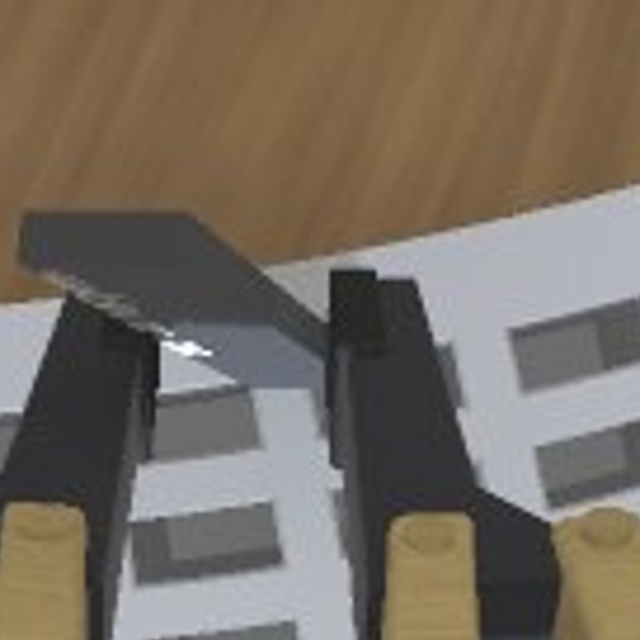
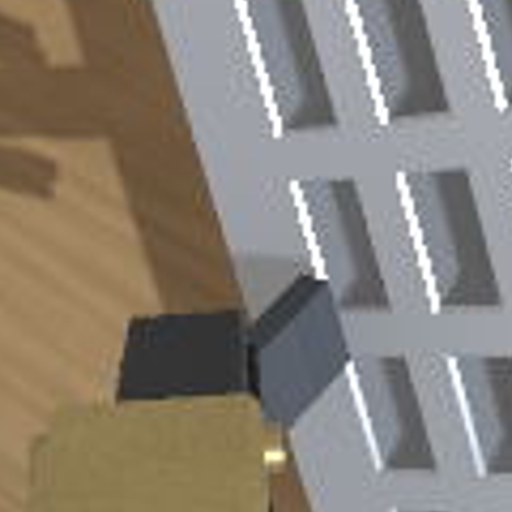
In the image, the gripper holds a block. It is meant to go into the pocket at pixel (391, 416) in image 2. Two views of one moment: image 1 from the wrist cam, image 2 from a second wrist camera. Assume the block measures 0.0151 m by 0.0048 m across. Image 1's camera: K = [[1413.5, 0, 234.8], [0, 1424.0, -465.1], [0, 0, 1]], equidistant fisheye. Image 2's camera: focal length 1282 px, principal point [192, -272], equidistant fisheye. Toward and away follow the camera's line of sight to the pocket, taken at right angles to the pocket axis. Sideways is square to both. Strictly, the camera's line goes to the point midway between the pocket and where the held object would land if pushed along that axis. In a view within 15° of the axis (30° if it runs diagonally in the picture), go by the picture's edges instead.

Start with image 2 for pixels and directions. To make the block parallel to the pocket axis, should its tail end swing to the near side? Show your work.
If it were straight, the block would be seen about 44° from end-on
It's seen about 57° from end-on
Its tail end leans 57 - 44 = 13° to the far side, so its tip points to the near side
Answer: Yes
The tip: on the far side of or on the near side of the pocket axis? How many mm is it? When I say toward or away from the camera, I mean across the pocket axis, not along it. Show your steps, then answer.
Tip at [327, 317], pocket at [391, 416]
Gap along the axis ≈ 1.9 mm
Pushed straight in, it lands at [334, 310]
Its miss has a component of 36.5 px to the near side
Scale that way ≈ 5.05 px/mm
Offset = 36.5 / 5.05 = 7.2 mm
Answer: 7.2 mm to the near side
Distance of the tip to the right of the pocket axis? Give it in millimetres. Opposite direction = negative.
-16.7
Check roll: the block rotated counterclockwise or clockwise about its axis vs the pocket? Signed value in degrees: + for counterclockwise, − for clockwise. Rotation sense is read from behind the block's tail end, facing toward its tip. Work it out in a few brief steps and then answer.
Across its tip, its midline runs from [313, 313] to [341, 320]
Matched to the pocket, that would run from [314, 315] to [340, 318]
So it's rolled about 11° clockwise
Answer: -11
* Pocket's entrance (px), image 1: [183, 423]
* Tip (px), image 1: [308, 371]
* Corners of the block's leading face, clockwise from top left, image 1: [253, 354], [364, 353], [364, 387], [252, 389]
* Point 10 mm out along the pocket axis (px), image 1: [175, 422]
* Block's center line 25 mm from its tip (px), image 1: [259, 341]
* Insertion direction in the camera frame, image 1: [0.07, 0.59, 0.80]
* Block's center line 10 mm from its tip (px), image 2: [284, 362]
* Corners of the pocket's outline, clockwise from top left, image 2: [347, 359], [401, 359], [434, 473], [380, 469]
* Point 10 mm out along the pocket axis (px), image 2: [355, 454]
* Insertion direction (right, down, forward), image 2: [0.60, -0.12, 0.79]
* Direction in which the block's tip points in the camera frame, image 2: [0.63, -0.33, 0.70]
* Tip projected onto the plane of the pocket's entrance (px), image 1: [308, 372]
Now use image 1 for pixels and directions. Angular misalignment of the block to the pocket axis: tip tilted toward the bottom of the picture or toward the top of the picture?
Down
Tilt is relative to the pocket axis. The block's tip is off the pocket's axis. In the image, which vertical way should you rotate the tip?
Up
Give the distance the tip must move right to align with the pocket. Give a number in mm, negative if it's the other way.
-16.7
